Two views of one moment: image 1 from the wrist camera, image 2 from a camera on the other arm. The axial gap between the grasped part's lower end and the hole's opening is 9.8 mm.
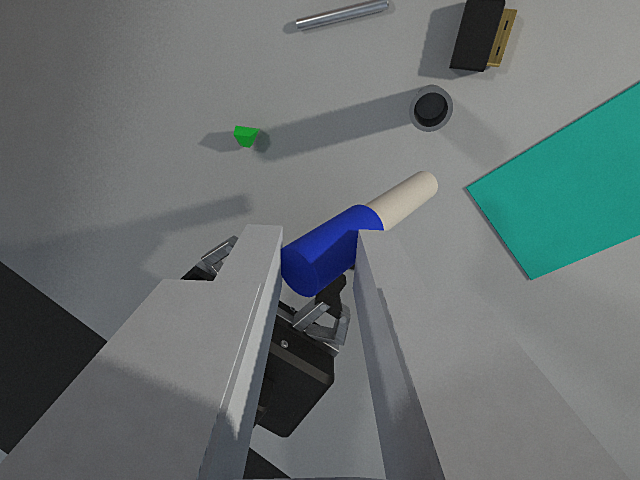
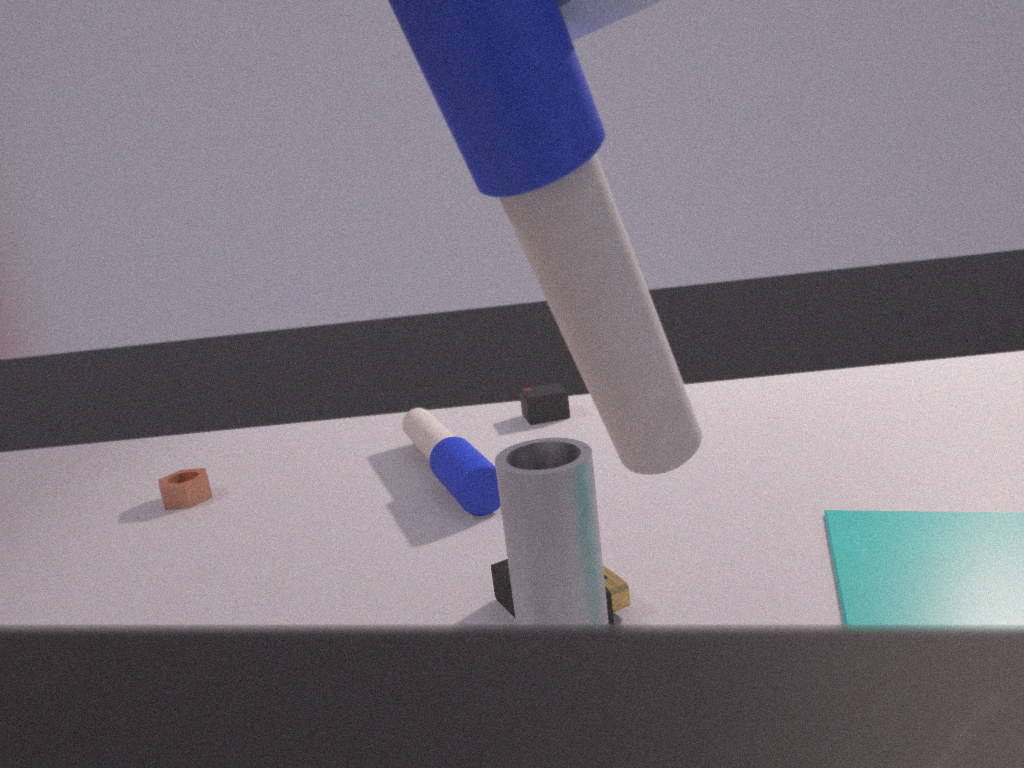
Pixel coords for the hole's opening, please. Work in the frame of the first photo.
[430, 110]
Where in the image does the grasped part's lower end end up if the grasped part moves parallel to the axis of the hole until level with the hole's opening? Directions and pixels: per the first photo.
[424, 179]
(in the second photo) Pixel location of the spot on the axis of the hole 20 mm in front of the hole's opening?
[532, 364]
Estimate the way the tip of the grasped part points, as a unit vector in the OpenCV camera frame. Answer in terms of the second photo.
[0.40, 0.75, 0.53]
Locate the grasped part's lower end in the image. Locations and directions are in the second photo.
[661, 448]
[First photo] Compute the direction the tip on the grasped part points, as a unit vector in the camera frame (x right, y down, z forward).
[0.65, -0.41, 0.64]
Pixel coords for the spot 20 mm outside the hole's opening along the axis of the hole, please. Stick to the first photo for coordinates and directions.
[431, 113]
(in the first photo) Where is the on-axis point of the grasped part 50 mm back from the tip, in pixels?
[372, 220]
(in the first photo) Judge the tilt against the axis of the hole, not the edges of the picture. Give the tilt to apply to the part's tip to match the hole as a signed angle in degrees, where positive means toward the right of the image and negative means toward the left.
-24°
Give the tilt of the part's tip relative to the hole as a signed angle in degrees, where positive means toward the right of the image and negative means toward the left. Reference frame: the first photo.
+24°
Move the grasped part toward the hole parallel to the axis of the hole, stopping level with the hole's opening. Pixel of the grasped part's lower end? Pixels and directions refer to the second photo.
[665, 499]
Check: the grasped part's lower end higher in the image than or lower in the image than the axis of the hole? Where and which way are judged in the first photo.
lower
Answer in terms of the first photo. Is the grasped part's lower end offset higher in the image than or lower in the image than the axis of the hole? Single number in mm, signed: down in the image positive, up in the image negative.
34.9
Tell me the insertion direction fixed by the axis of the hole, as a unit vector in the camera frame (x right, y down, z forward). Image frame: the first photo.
[0.28, -0.42, 0.86]
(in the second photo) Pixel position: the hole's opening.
[543, 455]
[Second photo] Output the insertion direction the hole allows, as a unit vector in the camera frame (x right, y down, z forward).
[0.12, 0.95, 0.28]
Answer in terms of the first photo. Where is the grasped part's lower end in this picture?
[424, 184]
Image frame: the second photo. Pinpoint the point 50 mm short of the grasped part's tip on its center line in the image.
[556, 198]
